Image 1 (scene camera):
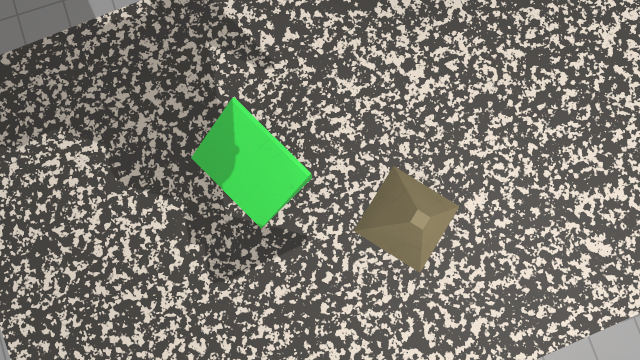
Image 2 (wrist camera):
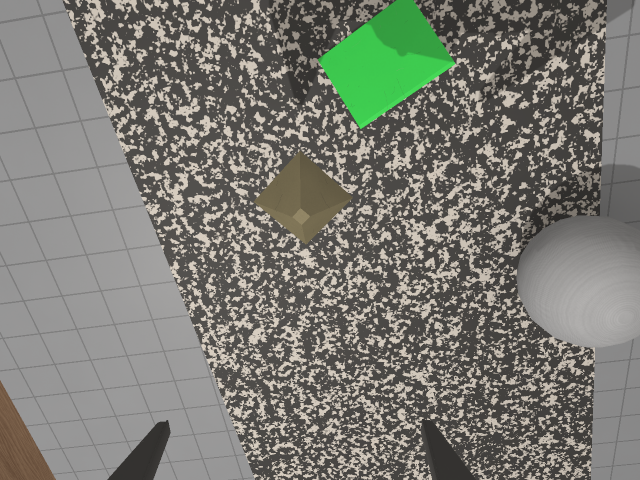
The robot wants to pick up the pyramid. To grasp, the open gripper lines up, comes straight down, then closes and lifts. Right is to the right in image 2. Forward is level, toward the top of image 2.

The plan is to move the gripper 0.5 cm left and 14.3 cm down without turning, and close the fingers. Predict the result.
It slips out of the fingers as they lift.

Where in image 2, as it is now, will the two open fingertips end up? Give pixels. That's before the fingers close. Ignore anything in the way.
(234, 233) and (366, 232)

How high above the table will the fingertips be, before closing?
0.9 cm
